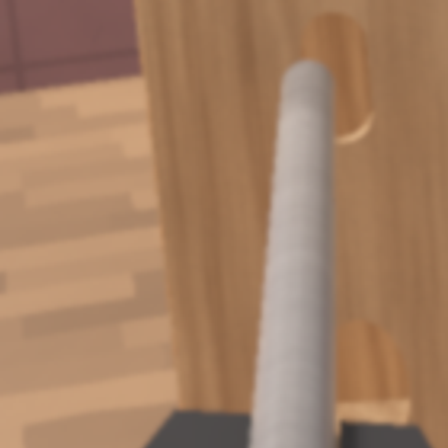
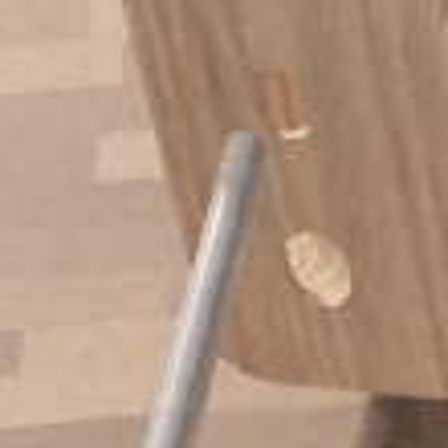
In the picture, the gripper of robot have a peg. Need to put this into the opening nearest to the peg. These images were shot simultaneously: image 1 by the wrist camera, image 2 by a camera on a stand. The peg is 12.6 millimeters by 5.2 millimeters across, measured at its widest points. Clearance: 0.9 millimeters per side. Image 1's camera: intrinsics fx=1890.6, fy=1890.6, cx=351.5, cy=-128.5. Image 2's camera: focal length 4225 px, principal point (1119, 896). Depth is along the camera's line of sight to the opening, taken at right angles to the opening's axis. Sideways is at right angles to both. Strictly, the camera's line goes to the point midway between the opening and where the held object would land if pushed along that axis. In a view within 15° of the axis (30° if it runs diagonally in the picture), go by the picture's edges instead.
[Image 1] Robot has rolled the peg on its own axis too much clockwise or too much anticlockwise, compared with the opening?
clockwise

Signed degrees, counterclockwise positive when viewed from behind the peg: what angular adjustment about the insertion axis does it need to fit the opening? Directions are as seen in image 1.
+9

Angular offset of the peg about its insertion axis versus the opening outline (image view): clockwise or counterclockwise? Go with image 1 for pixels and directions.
clockwise

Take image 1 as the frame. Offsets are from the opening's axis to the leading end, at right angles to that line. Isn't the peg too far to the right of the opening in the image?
No

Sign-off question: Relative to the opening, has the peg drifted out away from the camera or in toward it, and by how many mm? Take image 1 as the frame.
Out away from the camera, 1.1 mm

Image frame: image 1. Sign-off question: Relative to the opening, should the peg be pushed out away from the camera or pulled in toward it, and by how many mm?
In toward the camera, 1.1 mm

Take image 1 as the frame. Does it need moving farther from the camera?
No.
